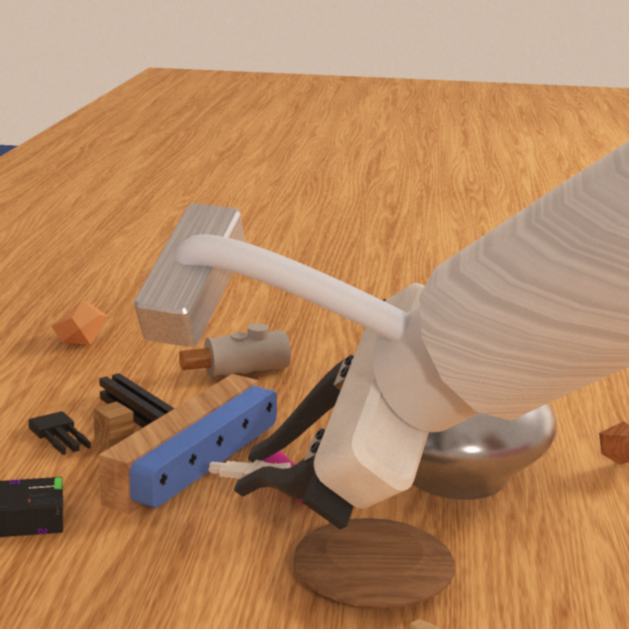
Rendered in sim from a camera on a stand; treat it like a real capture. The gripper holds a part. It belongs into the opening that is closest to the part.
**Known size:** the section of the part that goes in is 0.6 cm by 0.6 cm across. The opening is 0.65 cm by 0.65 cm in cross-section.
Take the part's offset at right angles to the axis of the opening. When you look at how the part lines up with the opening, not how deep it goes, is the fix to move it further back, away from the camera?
Yes
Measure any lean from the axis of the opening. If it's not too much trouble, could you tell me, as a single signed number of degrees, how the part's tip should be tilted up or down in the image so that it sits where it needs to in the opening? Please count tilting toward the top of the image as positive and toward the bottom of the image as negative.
+10°
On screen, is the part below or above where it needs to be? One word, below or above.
below
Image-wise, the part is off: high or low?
Low
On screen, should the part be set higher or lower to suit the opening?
higher
